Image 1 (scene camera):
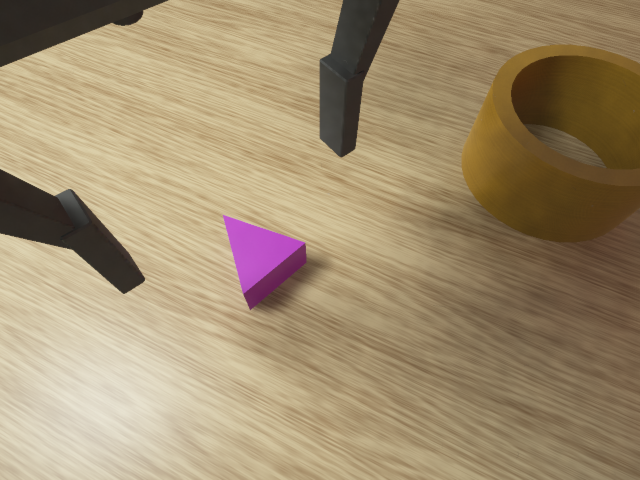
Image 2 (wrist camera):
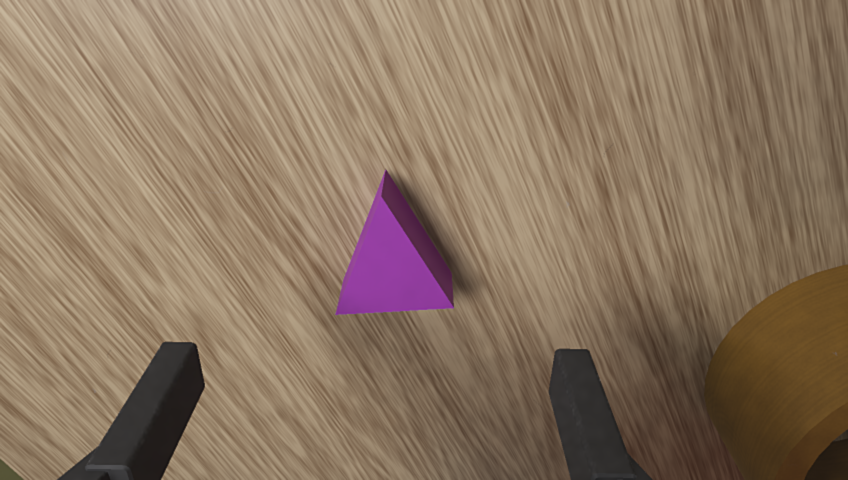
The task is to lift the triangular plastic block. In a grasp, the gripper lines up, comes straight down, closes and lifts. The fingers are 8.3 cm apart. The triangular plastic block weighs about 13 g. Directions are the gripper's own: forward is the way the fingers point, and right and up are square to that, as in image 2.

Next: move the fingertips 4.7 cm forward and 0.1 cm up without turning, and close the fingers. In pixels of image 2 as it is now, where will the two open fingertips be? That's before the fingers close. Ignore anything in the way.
[250, 259] and [522, 264]

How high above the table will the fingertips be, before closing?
1.3 cm

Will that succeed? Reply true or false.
true

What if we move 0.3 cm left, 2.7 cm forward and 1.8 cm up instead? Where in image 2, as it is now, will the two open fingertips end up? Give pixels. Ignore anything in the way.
[214, 245] and [530, 251]

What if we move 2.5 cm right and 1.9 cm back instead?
[289, 427] and [685, 434]

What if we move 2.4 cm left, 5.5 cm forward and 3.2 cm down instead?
[200, 331] and [441, 335]

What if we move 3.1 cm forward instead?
[238, 291] and [530, 297]
